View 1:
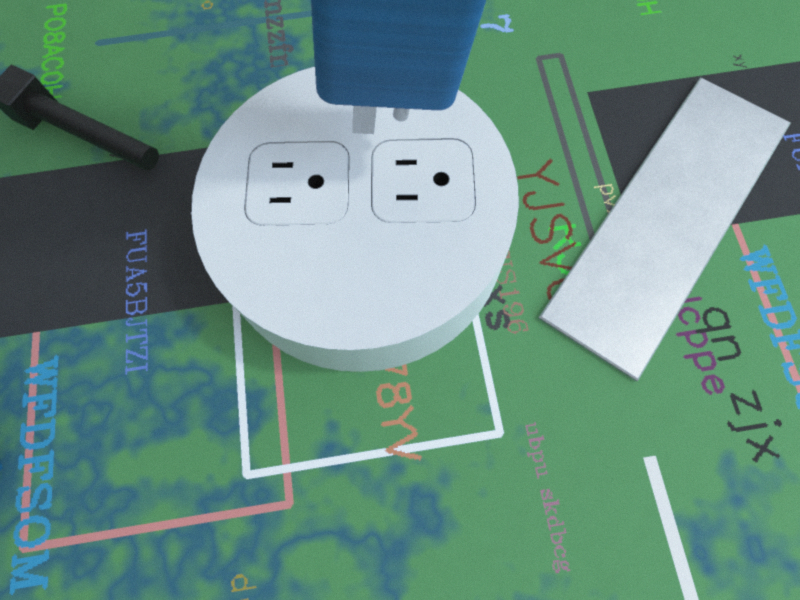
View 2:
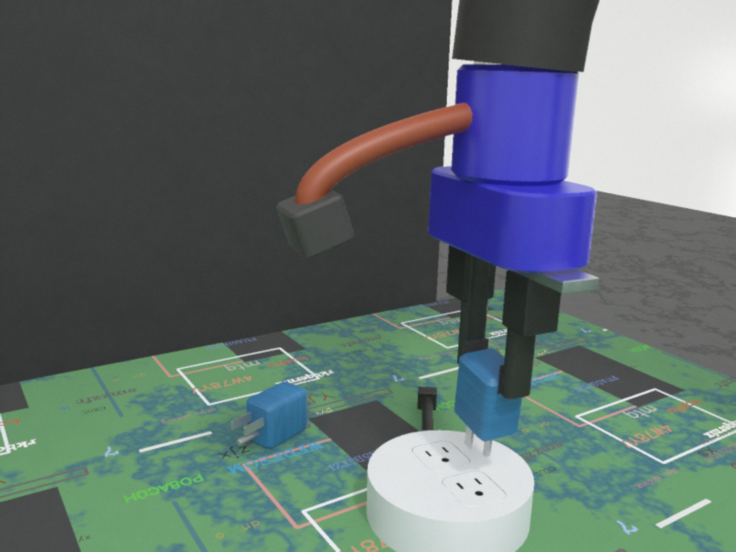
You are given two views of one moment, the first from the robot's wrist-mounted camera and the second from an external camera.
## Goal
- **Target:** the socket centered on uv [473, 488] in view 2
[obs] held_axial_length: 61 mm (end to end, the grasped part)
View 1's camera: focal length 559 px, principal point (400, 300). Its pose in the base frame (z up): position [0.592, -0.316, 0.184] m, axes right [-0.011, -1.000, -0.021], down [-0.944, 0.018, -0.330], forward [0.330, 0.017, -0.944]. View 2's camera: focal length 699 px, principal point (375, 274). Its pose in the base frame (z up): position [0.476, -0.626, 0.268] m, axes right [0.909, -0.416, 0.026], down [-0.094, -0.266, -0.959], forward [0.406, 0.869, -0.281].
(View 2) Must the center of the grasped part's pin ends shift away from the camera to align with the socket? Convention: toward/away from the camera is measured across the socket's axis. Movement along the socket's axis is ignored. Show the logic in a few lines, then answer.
View 2: tip at (481, 449), socket at (473, 488)
View 1: tip at (380, 114), socket at (422, 179)
Let g be the gap along the axis, d the offset away from view 2's camera, and s the offset to the right in view 2
s ≈ 2.7 mm
In view 2 it looks 23.4 mm out along the axis: 0.84 g + 0.54 d = 23.4
In view 1 it looks -13.0 mm across the axis (right is positive): -0.85 d + 0.53 s = -13.0
Solving: g = 16.9 mm, d = 17.0 mm
Answer: no
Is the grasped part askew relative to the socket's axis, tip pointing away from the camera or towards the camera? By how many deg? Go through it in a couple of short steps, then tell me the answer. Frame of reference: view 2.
Tip at (481, 449)
50 mm back along its center line: (490, 379)
If it were straight, that would be at (487, 374)
The difference has a component of 4.3 px towards the camera
At about 0.7 px/mm, that's 4.3 / 0.7 = 6.1 mm
Its rear end leans asin(6.1 / 50) = 7° that way, so its tip points away from the camera
Answer: away, 7°
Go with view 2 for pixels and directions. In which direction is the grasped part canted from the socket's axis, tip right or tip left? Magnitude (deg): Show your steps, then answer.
Tip at (481, 449)
50 mm back along its center line: (490, 379)
If it were straight, that would be at (487, 374)
The difference has a component of 3.5 px right
At about 1.72 px/mm, that's 3.5 / 1.72 = 2.0 mm
Its rear end leans asin(2.0 / 50) = 2° that way, so its tip points left
Answer: left, 2°
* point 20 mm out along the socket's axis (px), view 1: (423, 141)
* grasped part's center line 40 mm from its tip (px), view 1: (393, 7)
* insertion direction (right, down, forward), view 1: [0.02, 0.33, 0.94]
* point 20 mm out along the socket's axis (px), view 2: (475, 458)
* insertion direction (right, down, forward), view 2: [-0.03, 0.96, 0.28]
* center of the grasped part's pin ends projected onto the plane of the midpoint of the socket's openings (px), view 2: (479, 473)
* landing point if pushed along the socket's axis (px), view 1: (383, 147)
